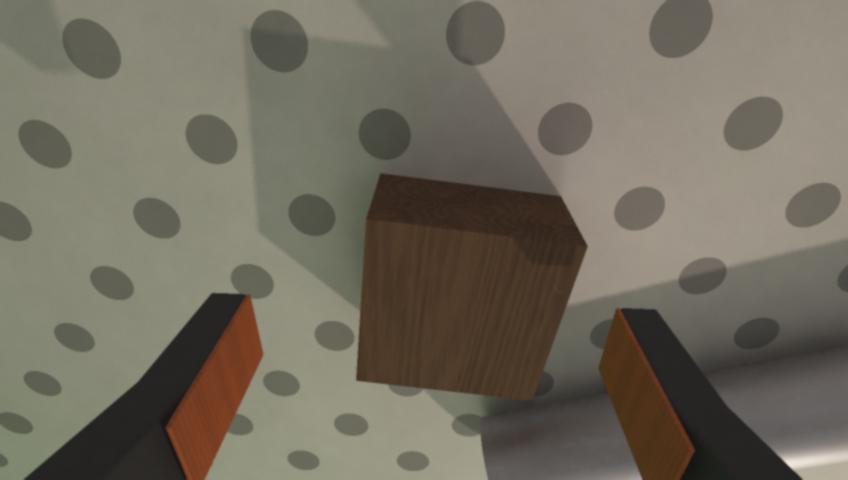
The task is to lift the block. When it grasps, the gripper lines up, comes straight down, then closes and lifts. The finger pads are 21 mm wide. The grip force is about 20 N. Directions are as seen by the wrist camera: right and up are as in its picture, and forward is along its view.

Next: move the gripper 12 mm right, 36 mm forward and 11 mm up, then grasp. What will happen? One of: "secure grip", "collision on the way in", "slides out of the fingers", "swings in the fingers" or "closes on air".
secure grip

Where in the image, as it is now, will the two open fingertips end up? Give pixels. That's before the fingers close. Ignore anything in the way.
(328, 274) and (597, 284)

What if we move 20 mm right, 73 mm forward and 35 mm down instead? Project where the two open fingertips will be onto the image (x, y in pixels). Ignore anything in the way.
(365, 372) and (582, 381)

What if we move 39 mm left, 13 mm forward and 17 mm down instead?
(144, 372) and (457, 385)

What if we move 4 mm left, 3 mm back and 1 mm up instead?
(239, 324) and (596, 338)

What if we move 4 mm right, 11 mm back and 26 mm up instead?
(257, 230) and (639, 243)

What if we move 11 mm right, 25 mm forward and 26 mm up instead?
(317, 230) and (608, 240)

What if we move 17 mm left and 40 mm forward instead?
(251, 304) and (513, 314)

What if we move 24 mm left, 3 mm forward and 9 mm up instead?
(177, 291) and (515, 303)
